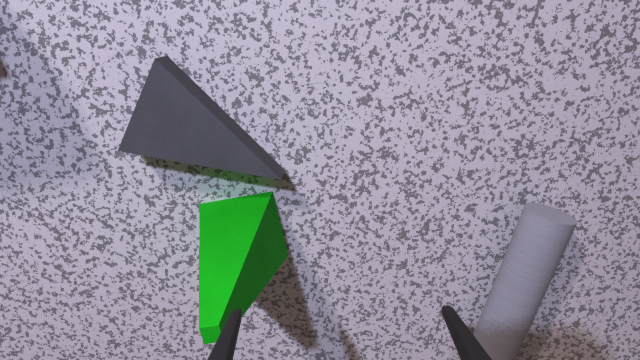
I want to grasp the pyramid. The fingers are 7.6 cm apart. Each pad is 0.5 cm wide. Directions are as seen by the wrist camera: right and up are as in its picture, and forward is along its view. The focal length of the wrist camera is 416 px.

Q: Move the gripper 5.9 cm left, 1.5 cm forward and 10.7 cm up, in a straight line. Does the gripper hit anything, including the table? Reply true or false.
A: false

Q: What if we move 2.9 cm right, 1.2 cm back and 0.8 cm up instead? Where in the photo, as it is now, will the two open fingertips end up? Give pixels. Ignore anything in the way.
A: (317, 302) and (533, 298)

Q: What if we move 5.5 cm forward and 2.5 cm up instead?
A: (262, 229) and (410, 227)

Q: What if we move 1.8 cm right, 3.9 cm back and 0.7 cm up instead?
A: (279, 333) and (545, 328)

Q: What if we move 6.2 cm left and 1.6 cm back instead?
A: (52, 327) and (275, 323)

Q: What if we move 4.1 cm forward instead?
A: (258, 285) and (416, 282)

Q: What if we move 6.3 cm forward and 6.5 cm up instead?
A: (264, 151) and (407, 149)

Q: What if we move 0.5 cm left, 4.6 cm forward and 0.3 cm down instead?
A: (249, 289) and (404, 286)
